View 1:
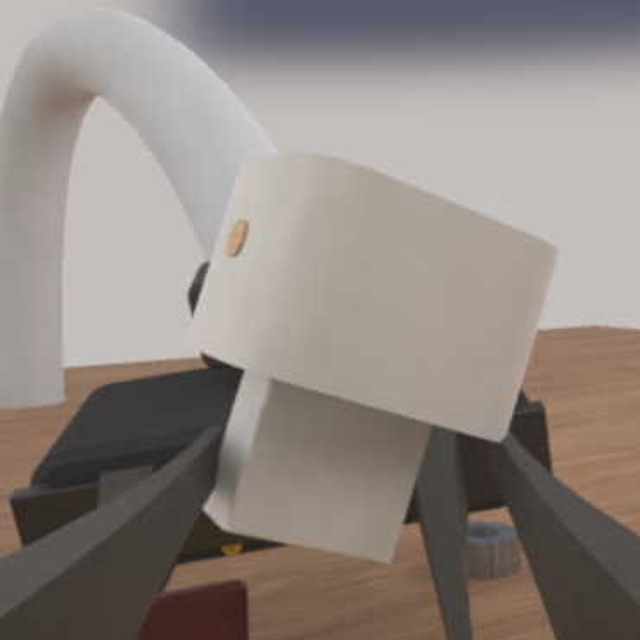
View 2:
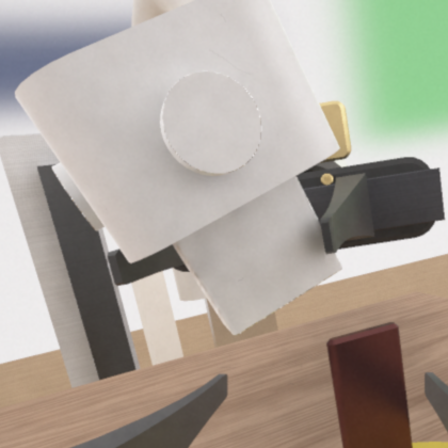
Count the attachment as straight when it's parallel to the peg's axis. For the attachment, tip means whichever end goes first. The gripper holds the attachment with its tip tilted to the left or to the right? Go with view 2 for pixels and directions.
The tip is tilted to the right.

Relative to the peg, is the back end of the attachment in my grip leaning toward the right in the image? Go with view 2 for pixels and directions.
No

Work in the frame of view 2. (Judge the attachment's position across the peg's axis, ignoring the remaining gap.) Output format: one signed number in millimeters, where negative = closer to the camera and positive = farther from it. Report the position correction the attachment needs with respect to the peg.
-5.4

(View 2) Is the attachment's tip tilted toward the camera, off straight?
No.

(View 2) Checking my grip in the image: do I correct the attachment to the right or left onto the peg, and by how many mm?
Right, 16.4 mm
